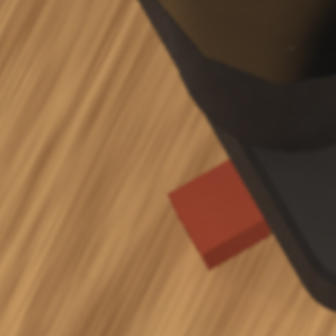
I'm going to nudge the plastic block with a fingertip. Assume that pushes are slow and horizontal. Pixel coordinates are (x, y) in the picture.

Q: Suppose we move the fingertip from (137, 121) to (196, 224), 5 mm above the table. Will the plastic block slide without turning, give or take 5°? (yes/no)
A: no
